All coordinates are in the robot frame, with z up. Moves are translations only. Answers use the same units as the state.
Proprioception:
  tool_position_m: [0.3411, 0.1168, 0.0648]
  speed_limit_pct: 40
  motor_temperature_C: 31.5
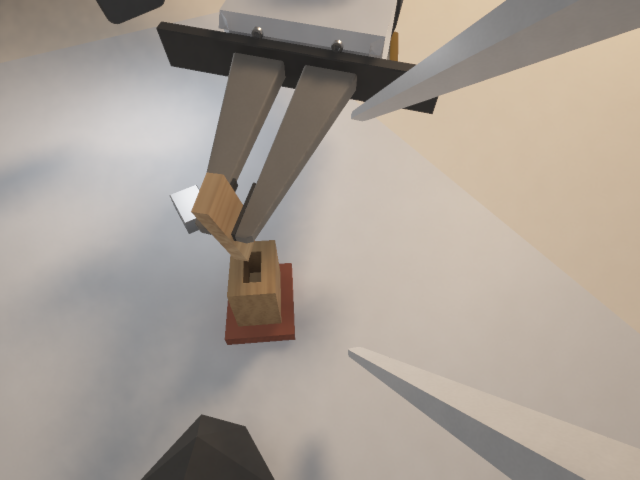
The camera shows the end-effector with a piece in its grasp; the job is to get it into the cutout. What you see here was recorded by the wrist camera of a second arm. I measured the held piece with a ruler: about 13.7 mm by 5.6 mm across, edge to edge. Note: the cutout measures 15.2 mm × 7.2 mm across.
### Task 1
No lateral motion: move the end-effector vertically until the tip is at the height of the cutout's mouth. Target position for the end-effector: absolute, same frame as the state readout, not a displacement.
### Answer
[0.3411, 0.1168, 0.0484]
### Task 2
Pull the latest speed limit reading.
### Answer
40%
